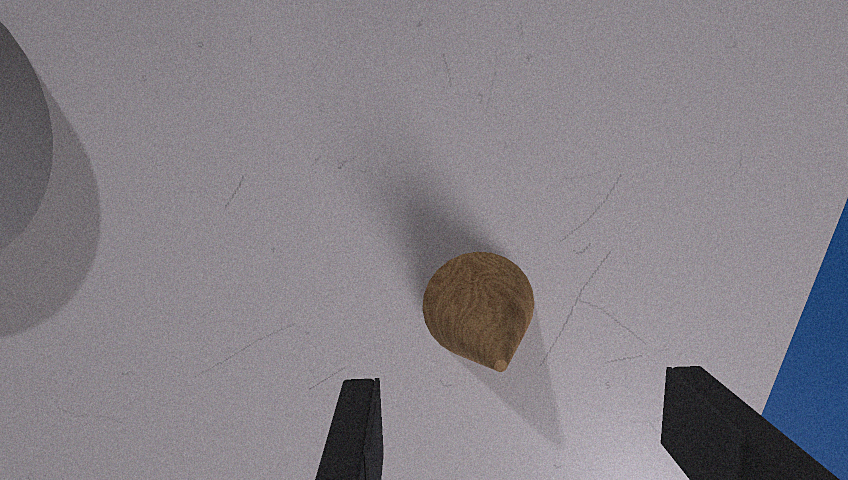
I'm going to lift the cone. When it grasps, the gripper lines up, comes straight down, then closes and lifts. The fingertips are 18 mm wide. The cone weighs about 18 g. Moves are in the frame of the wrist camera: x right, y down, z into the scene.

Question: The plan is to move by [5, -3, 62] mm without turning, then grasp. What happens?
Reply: It's held firmly, and lifts cleanly.

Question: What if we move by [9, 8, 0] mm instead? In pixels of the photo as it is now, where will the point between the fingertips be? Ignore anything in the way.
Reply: [562, 449]

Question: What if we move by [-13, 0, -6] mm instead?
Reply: [463, 421]

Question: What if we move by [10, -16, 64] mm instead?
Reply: [515, 301]
